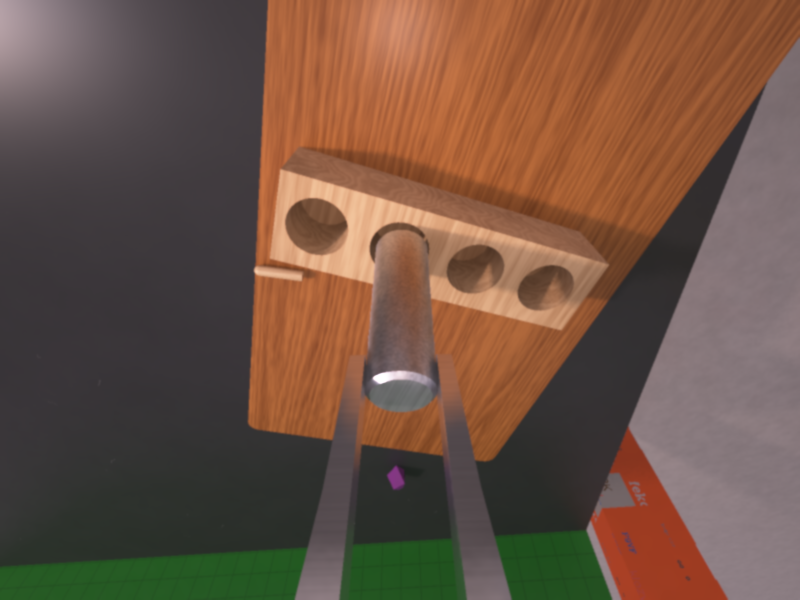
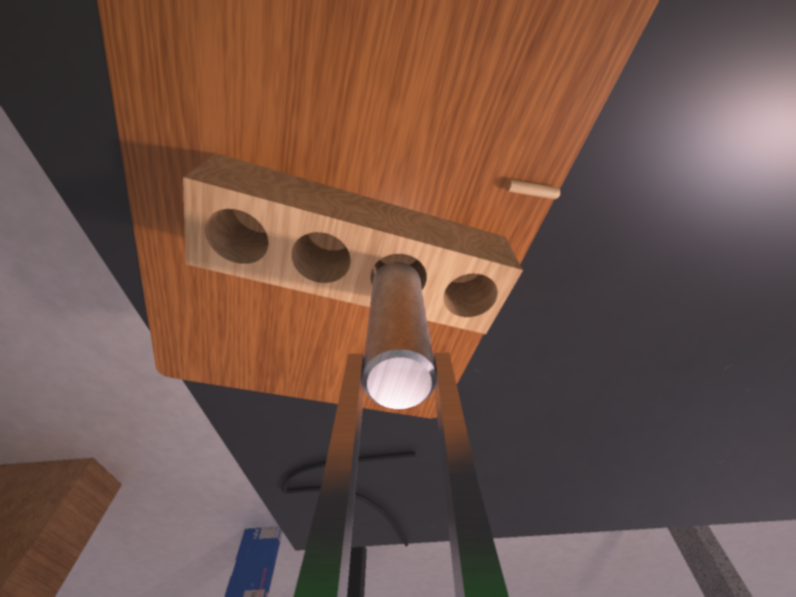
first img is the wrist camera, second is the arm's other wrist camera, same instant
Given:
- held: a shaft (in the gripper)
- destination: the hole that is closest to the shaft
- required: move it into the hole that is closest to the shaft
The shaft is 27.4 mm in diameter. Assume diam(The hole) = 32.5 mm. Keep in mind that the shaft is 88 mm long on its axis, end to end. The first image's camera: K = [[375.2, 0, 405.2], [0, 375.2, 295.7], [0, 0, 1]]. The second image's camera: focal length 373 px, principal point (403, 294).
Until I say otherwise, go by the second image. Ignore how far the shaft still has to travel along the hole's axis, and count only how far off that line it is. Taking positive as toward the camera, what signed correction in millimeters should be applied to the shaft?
+1.8 mm
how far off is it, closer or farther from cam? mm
farther, 1.8 mm
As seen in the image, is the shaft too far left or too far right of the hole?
Too far left
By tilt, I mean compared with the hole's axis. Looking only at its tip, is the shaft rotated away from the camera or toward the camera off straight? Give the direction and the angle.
Away from the camera, 9°
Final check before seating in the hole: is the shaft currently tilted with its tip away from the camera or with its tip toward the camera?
It is tilted with its tip 9° away from the camera.
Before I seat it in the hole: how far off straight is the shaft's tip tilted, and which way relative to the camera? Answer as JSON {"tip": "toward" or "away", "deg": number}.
{"tip": "away", "deg": 9}
